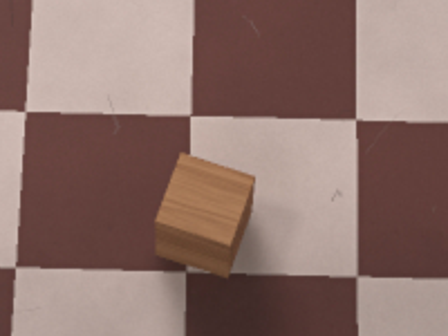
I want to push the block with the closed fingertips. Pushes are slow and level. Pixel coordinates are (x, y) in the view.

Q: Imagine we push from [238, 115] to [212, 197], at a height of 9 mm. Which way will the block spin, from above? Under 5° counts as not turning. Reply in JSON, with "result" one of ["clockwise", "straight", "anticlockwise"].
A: {"result": "straight"}
